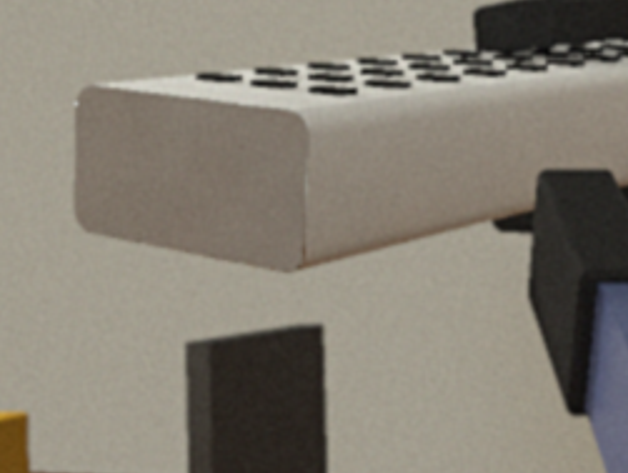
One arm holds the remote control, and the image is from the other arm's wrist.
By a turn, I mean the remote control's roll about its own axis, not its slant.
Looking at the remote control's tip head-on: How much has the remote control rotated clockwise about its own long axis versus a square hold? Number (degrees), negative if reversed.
10

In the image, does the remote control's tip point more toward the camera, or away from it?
toward

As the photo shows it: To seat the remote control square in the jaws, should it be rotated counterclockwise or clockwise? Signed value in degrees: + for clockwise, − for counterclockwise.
-10
